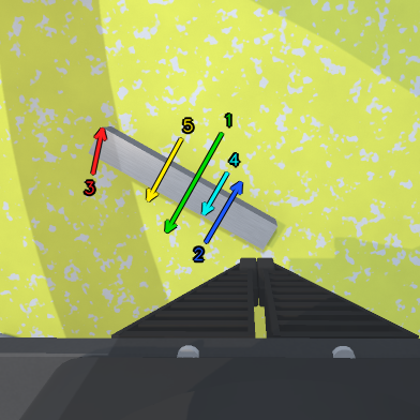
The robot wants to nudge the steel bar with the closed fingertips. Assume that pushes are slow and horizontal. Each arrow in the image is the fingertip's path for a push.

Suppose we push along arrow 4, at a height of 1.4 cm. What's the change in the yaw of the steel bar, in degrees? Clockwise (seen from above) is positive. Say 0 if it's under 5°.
21
